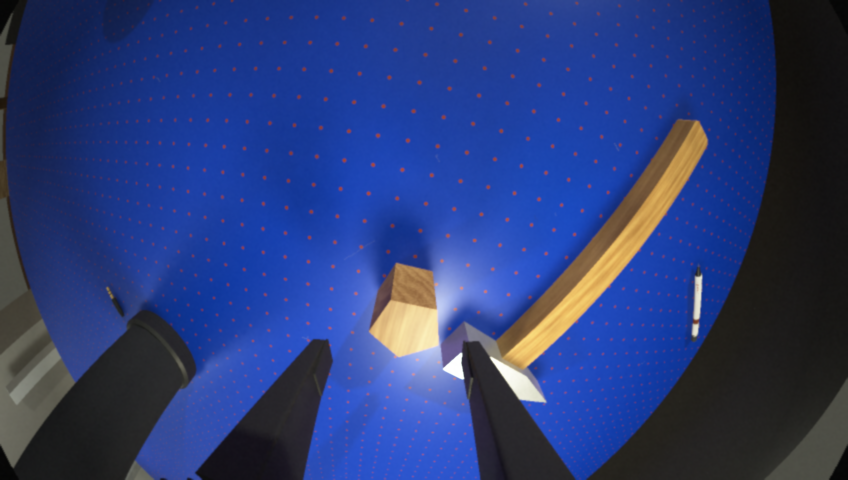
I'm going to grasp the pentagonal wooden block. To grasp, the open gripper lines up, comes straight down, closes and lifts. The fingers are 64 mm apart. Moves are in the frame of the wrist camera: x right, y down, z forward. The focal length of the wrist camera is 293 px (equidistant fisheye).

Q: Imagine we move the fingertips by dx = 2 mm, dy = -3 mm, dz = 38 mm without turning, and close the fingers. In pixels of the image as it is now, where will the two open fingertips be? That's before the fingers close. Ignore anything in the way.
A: [351, 323] and [456, 324]

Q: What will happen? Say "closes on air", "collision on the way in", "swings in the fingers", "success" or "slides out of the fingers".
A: success
